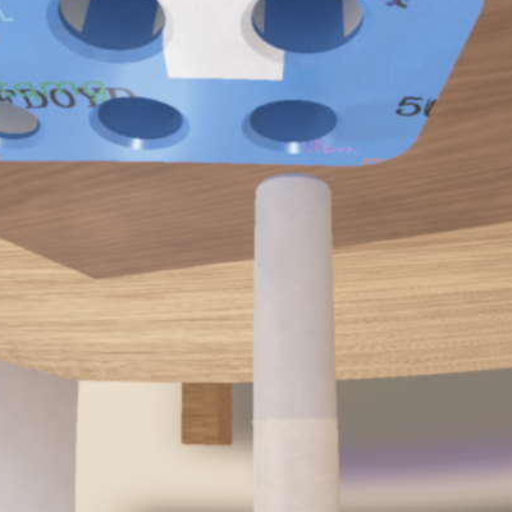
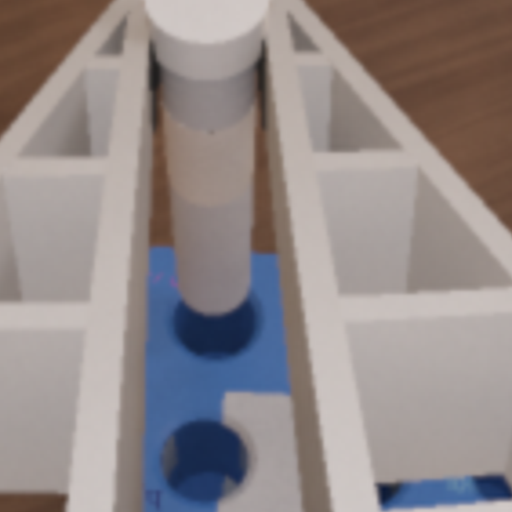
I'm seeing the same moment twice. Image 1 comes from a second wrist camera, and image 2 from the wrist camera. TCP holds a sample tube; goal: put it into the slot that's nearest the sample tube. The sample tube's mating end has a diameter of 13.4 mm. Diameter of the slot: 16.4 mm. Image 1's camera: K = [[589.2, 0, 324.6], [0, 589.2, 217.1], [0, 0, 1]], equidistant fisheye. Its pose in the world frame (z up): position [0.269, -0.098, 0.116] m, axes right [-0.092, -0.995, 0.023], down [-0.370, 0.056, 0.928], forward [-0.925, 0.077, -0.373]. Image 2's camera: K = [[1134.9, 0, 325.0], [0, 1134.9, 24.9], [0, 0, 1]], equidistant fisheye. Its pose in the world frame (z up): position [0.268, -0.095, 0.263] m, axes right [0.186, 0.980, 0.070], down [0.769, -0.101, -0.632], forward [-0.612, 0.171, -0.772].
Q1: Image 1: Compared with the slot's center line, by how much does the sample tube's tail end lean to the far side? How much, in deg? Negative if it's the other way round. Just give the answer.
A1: 0
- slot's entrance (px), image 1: [293, 128]
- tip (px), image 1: [293, 187]
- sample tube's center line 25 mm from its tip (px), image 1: [294, 325]
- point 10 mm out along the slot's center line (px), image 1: [293, 176]
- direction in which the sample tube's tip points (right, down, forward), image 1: [-0.02, -0.93, 0.37]
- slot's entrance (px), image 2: [214, 317]
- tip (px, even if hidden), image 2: [213, 284]
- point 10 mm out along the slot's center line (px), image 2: [213, 295]
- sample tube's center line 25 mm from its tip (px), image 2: [211, 218]
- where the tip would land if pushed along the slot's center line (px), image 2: [214, 309]
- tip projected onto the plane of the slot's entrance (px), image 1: [293, 132]
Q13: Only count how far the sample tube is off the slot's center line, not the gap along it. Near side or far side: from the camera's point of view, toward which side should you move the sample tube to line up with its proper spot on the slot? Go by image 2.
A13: Near side
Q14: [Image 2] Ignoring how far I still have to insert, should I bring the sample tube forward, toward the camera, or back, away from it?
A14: I should bring it forward.
